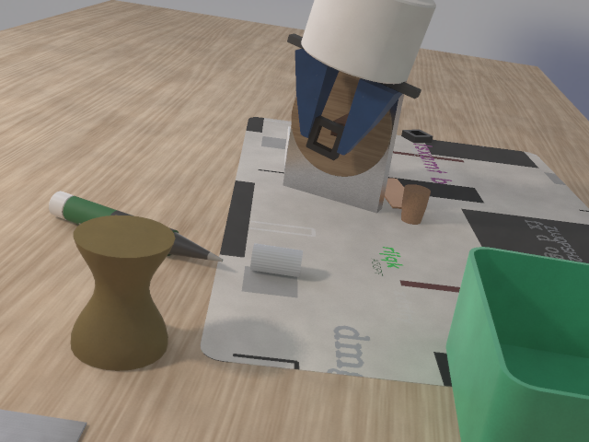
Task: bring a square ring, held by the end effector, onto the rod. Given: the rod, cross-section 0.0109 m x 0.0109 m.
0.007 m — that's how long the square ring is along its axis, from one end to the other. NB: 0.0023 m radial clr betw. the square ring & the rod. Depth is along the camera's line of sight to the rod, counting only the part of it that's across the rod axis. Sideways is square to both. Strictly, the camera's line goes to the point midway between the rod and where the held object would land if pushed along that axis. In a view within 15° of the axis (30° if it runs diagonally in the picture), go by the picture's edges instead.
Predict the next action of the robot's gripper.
Roll the square ring 10.8° anticlockwise, as seen from its tail end. Move the square ring 0.63 cm nearer to the camera. Then push it straight on.
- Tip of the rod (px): [338, 129]
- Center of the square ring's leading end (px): [329, 136]
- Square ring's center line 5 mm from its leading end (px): [326, 138]
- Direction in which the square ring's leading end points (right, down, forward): [0.43, -0.30, 0.85]
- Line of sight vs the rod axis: 25.1°
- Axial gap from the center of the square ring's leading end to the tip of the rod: 0.65 cm
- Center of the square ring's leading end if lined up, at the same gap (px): [334, 131]
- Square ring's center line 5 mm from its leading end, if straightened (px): [326, 138]
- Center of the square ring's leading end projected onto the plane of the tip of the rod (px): [332, 135]
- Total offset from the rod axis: 0.64 cm
